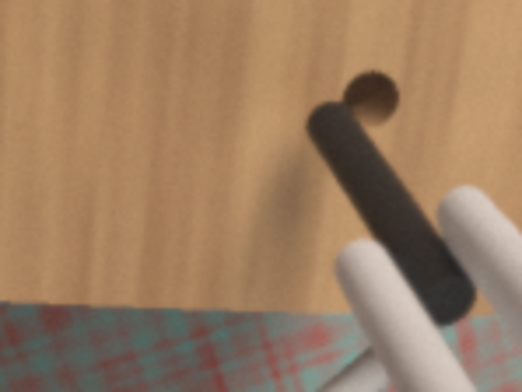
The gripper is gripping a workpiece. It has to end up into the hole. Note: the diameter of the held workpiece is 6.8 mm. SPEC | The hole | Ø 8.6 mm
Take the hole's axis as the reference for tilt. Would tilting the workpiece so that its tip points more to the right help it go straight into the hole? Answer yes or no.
yes
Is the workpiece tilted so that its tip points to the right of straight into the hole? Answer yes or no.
no
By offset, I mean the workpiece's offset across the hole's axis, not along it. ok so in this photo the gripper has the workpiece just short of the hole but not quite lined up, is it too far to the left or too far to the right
too far to the left
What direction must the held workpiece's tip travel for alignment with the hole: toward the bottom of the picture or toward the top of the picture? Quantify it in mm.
Up, 1.1 mm
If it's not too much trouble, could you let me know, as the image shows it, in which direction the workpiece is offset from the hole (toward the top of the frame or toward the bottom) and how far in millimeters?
Toward the bottom of the frame, 1.1 mm
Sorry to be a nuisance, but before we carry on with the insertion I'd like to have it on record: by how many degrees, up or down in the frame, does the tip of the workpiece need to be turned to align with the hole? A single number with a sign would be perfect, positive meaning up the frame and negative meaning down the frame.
-10°
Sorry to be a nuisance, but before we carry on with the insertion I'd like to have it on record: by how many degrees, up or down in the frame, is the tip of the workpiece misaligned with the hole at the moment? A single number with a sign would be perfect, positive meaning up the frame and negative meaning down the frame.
+10°
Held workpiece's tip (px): (329, 123)
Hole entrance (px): (370, 99)
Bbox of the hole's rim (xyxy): [341, 70, 399, 128]
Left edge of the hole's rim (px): (341, 99)
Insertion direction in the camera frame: [0.00, -0.35, 0.94]
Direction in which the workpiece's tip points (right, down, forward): [-0.11, -0.51, 0.86]
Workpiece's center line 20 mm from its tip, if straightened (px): (368, 175)
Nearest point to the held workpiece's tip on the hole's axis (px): (385, 116)
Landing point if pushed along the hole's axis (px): (316, 106)
